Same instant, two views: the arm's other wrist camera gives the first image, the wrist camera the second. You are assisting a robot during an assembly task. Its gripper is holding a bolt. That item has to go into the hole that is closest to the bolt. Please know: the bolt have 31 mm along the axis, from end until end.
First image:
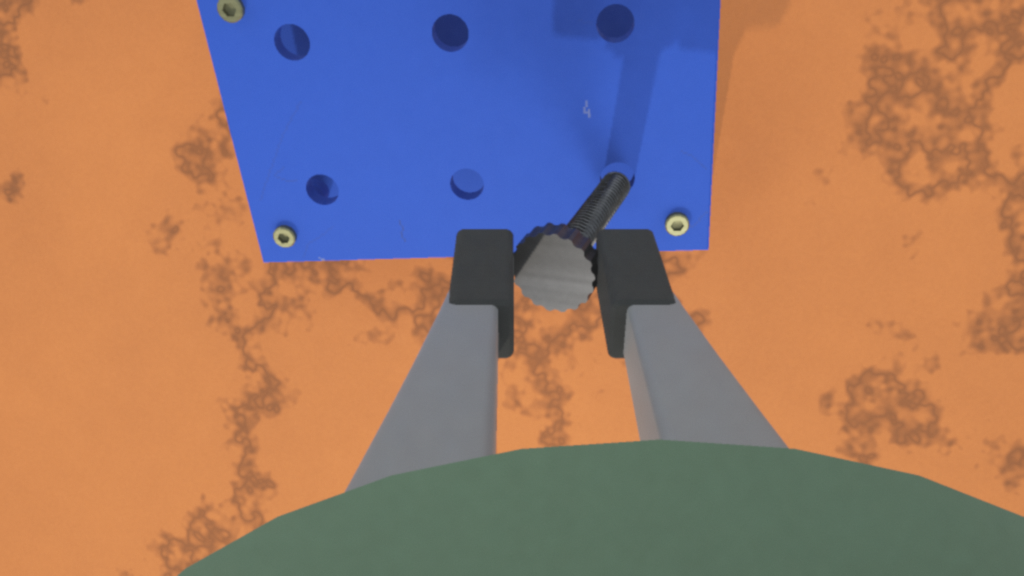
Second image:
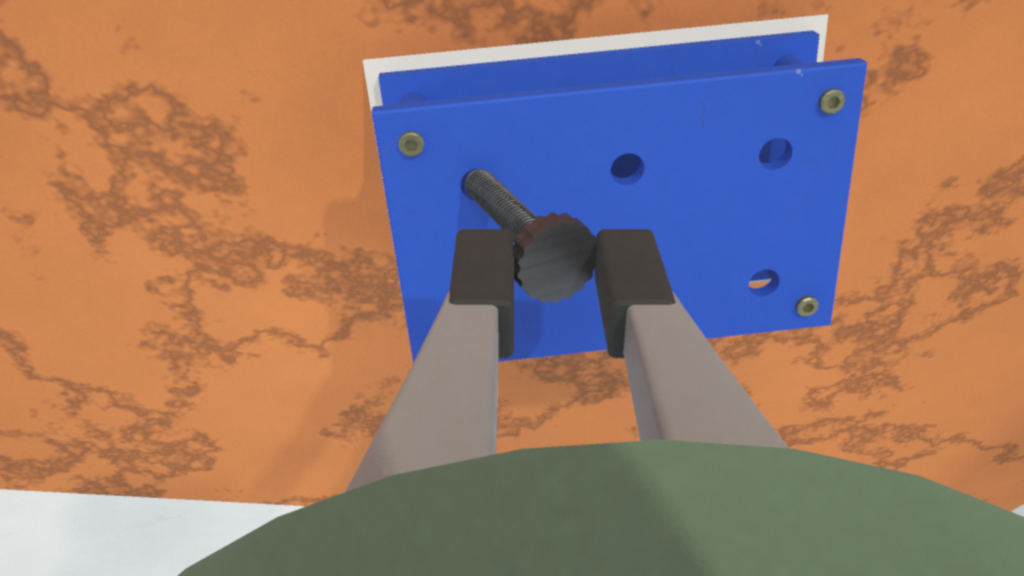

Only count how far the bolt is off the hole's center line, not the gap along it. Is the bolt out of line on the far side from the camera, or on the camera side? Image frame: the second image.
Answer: On the camera side, 0.8 mm.

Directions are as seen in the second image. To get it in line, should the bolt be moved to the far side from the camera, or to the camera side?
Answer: To the far side from the camera, 0.8 mm.

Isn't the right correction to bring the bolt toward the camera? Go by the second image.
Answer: No

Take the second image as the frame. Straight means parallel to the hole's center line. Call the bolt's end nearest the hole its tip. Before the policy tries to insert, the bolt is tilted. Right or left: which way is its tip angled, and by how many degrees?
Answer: Left, 18 degrees

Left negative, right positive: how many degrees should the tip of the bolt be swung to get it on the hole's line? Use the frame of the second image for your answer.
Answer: 18°

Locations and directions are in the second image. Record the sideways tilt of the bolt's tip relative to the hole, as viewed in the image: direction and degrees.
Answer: Left, 18°
